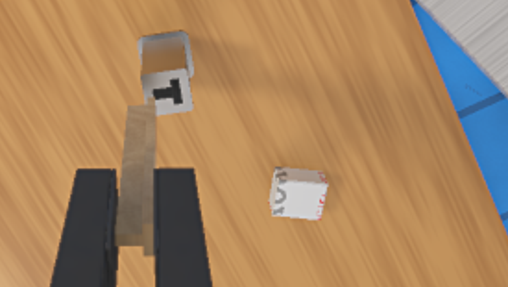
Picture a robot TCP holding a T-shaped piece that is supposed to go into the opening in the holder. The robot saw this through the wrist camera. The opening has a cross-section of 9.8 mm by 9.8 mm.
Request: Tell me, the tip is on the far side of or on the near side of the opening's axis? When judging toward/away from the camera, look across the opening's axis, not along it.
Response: Far side
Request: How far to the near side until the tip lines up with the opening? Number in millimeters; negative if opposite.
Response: 2
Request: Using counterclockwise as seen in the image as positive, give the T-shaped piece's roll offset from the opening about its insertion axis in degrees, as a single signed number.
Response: -7.7
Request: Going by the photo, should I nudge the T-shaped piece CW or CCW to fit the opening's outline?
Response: Nudge it 7.7° CCW.
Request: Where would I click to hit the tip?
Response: (141, 110)
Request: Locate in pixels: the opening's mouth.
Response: (166, 92)
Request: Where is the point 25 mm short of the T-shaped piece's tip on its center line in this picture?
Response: (139, 151)
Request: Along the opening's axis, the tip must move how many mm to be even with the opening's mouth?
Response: 9 mm
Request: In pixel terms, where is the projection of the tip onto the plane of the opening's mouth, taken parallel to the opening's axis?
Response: (142, 96)
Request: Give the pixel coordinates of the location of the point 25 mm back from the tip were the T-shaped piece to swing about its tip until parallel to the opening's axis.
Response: (139, 150)
